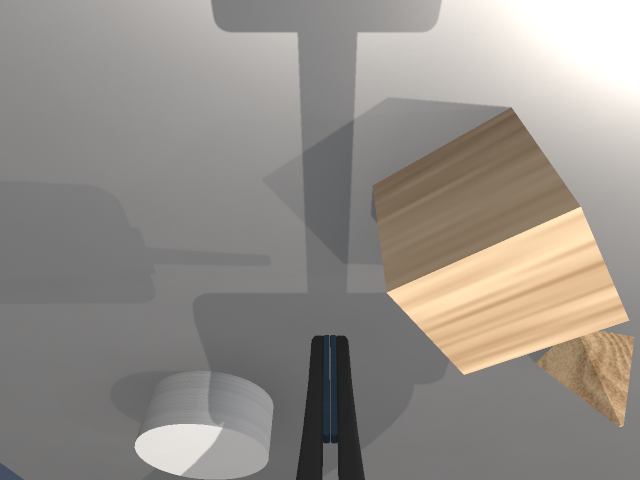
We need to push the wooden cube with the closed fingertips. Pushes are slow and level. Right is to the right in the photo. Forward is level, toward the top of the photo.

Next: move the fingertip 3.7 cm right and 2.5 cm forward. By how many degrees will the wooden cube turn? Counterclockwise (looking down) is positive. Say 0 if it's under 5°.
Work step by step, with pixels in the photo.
The push goes from [329, 339] to [459, 288].
In the photo, it goes mostly right.
The center of mass is at [486, 245]. Projected to the push's height, it's at [498, 275].
The push's line passes through the center of mass.
Pushing right, through the center of mass, slides it with almost no turn.
Answer: 0
